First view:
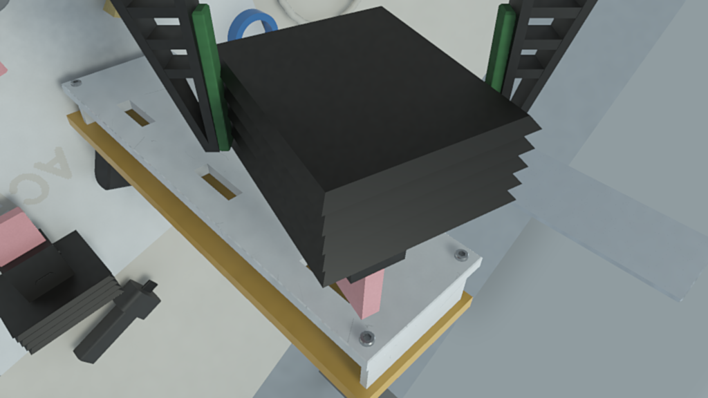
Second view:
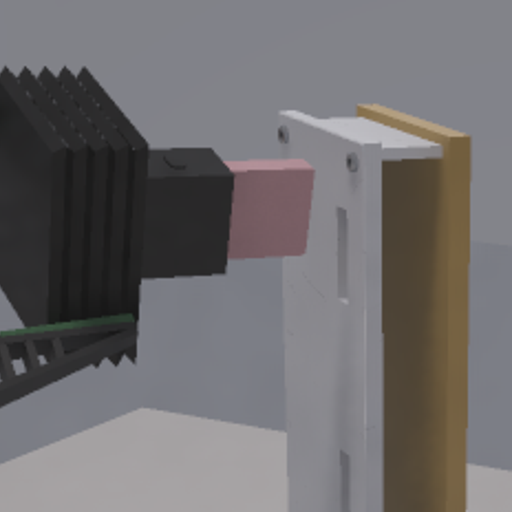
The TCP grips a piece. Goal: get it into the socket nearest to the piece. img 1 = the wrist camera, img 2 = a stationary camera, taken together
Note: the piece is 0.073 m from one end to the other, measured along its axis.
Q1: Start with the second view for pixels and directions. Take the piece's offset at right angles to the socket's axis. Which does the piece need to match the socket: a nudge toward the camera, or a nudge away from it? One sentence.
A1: It needs a nudge away from the camera.

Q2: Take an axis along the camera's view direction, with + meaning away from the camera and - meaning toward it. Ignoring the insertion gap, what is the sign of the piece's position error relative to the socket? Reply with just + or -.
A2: -

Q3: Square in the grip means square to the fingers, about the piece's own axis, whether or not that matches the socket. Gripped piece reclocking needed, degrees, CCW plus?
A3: -30°

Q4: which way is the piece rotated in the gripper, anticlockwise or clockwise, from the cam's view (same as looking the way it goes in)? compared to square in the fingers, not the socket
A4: anticlockwise

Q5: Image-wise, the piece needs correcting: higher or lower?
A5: Lower

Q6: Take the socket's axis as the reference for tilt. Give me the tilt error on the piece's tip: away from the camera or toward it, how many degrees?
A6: Away from the camera, 2°

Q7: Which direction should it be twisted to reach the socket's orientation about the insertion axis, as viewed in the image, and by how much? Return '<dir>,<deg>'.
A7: counterclockwise,15

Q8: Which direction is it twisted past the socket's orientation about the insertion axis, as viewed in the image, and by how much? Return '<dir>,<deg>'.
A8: clockwise,15
